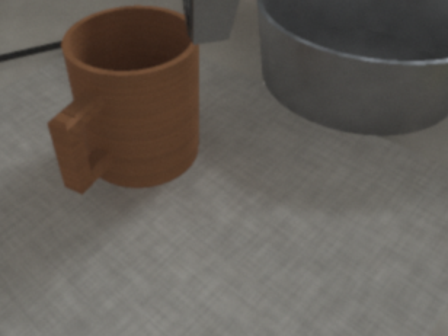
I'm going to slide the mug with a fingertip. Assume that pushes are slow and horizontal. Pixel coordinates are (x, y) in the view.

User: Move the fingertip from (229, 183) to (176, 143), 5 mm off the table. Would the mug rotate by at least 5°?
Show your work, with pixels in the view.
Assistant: In the view, it goes mostly left.
The center of mass is at (131, 110). Projected to the push's height, it's at (136, 145).
The push's line passes above the center of mass.
Pushing left, above the center of mass, turns it counterclockwise.
Answer: Yes.
